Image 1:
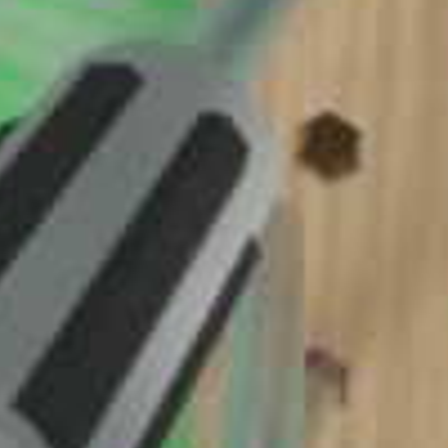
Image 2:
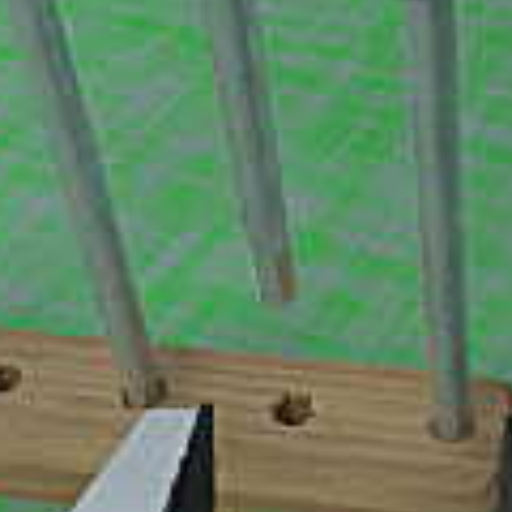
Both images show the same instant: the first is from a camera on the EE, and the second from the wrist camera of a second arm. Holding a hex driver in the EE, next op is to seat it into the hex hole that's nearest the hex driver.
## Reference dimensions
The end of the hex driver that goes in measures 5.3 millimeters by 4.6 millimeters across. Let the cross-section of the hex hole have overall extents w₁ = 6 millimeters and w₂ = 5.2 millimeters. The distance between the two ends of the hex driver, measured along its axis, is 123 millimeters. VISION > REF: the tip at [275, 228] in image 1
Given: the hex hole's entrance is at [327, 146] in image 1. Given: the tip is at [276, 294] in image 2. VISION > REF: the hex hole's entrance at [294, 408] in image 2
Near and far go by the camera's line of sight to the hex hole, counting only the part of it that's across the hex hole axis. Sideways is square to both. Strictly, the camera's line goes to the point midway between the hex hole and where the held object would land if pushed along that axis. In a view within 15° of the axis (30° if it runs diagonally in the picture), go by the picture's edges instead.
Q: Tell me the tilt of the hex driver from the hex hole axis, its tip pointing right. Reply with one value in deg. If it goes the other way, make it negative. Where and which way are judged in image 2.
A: 0

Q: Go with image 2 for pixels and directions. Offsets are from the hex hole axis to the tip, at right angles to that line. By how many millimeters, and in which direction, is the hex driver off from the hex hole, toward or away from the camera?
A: 0.6 mm away from the camera

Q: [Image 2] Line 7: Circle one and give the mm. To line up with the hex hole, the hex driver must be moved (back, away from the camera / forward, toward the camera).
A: Forward, toward the camera, 0.6 mm

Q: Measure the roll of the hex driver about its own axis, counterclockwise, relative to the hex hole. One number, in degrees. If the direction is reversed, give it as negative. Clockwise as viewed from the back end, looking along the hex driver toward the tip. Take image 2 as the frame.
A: +1

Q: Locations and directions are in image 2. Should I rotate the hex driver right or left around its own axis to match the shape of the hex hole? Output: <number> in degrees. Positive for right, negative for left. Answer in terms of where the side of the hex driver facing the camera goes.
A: -1

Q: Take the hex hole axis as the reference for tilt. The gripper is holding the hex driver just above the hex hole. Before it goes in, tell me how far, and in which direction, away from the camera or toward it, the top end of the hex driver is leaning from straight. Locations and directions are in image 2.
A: 10 degrees, toward the camera
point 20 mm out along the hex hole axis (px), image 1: [283, 232]
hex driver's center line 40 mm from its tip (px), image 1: [260, 416]
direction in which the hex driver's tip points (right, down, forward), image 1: [0.03, -0.48, 0.88]
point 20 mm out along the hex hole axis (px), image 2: [273, 294]
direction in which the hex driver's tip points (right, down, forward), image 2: [0.04, 0.56, 0.83]
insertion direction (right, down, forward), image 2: [0.08, 0.69, 0.72]
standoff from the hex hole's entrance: 19.6 mm
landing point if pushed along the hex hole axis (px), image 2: [296, 404]
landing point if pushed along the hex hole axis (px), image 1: [318, 144]

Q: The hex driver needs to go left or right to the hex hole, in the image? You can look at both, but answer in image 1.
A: Right
